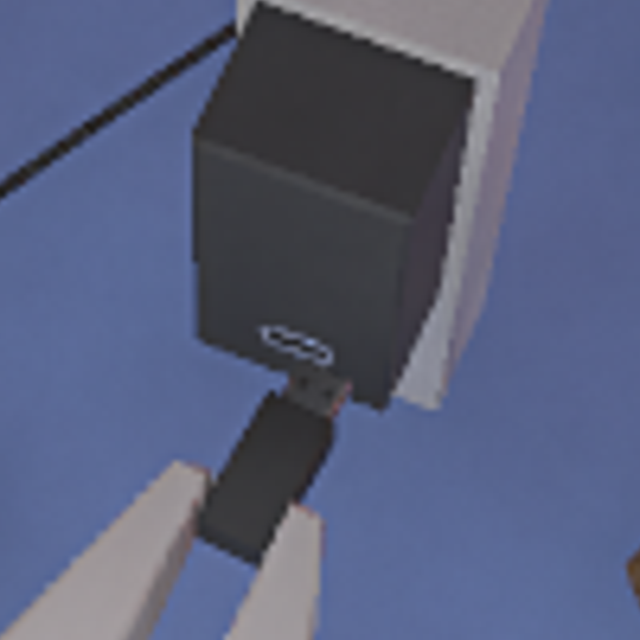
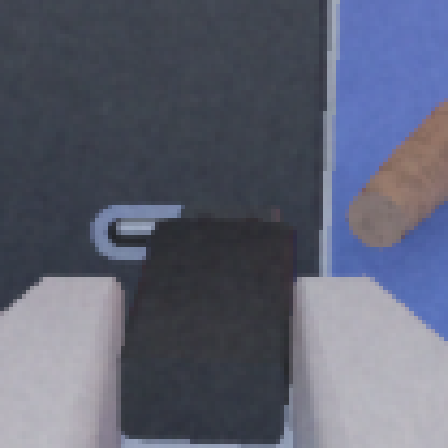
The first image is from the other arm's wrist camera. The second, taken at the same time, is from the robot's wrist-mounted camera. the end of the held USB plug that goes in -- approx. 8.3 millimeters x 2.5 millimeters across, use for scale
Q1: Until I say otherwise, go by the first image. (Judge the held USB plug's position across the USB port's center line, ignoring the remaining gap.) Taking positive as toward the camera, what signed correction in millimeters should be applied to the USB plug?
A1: -4.4 mm
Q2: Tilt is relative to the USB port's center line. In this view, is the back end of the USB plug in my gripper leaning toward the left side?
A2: Yes
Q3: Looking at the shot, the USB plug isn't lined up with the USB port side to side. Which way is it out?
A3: Right
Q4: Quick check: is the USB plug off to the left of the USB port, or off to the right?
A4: It's off to the right.
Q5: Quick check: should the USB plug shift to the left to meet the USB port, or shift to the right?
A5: It should shift to the left.
